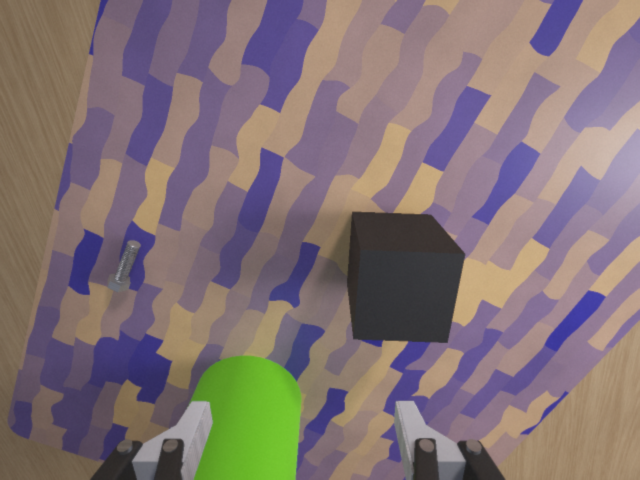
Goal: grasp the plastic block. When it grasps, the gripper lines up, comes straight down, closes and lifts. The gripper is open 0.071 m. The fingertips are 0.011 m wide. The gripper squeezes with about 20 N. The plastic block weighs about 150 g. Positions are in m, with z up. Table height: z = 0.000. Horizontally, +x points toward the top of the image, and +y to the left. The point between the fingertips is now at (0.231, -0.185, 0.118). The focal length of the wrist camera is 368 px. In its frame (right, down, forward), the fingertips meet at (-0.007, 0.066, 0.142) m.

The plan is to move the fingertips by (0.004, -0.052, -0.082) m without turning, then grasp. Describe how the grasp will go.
It's held firmly, and lifts cleanly.

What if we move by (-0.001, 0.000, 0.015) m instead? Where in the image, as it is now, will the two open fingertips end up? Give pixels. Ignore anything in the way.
(199, 448) and (402, 448)
